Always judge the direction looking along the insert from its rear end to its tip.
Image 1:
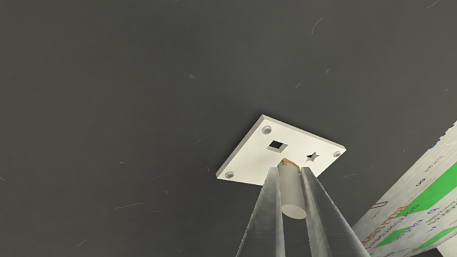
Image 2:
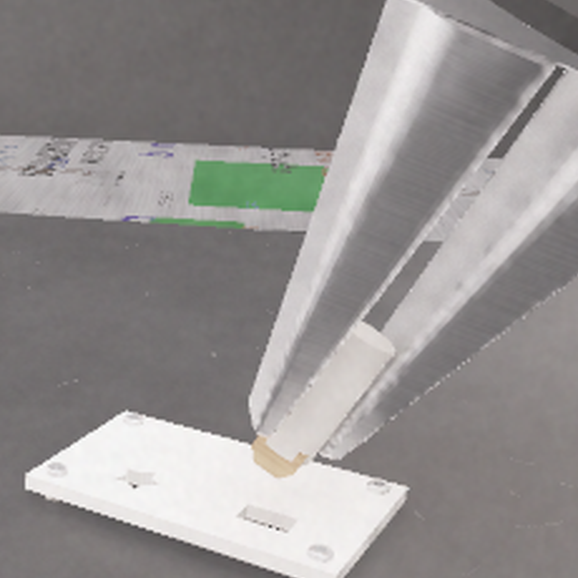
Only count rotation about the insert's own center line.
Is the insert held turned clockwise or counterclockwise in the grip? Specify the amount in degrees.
32 deg clockwise
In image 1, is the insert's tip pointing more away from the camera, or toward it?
away
